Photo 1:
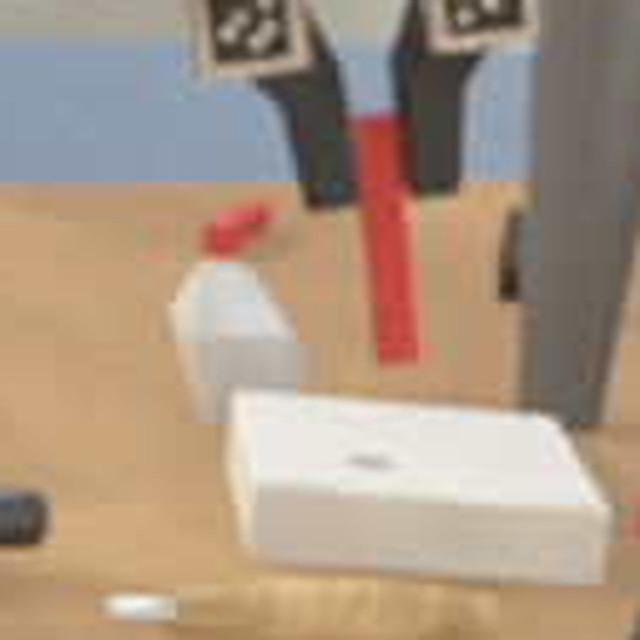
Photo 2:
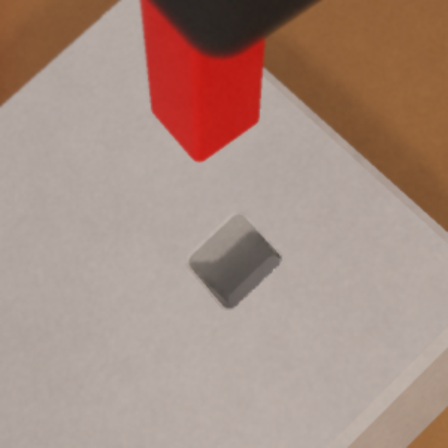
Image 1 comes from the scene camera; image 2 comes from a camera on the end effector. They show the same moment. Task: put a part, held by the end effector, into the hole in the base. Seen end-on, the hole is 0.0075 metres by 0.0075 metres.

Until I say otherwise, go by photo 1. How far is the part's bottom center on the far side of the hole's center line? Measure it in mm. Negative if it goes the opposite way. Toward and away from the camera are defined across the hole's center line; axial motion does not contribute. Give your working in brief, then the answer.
Photo 1: bottom at [396, 355], hole at [372, 462]
Photo 2: bottom at [205, 114], hole at [232, 259]
Let g be the gap along the axis, d the offset away from photo 1's camera, and s the offset to the right in photo 1
s ≈ 2.1 mm
In photo 1 it looks 17.7 mm out along the axis: 0.97 g + 0.25 d = 17.7
In photo 2 it looks 6.8 mm across the axis (right is positive): -0.99 d + 0.15 s = 6.8
Solving: g = 19.9 mm, d = -6.6 mm
=> -6.6

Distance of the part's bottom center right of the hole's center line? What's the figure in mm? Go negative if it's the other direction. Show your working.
Bottom at [396, 355], hole at [372, 462]
Gap along the axis ≈ 20.0 mm
Pushed straight in, it lands at [383, 473]
Its miss has a component of 12.3 px right
Scale that way ≈ 6.0 px/mm
Offset = 12.3 / 6.0 = 2.1 mm
=> 2.1

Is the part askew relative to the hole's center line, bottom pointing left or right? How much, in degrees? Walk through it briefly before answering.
Bottom at [396, 355]
30 mm back along its center line: [379, 188]
If it were straight, that would be at [416, 171]
The difference has a component of 34.8 px left
At about 6.31 px/mm, that's 34.8 / 6.31 = 5.5 mm
Its rear end leans asin(5.5 / 30) = 11° that way, so its bottom points right
=> 11° right

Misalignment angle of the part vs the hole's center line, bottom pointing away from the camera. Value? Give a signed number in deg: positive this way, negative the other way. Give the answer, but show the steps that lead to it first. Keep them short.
If it were straight, the part would be seen about 77° from end-on
It's seen about 60° from end-on
Its rear end leans 77 - 60 = 17° toward the camera, so its bottom points away from the camera
=> 17
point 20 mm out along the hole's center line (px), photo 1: [384, 345]
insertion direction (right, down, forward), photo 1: [-0.12, 0.92, 0.37]
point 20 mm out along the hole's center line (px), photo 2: [155, 176]
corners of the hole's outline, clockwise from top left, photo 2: [184, 260], [238, 209], [283, 258], [227, 311]
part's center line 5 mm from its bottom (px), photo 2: [204, 85]
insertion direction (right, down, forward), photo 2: [0.36, 0.54, 0.76]
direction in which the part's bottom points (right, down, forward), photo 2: [0.01, 0.57, 0.82]
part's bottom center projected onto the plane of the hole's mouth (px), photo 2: [274, 205]
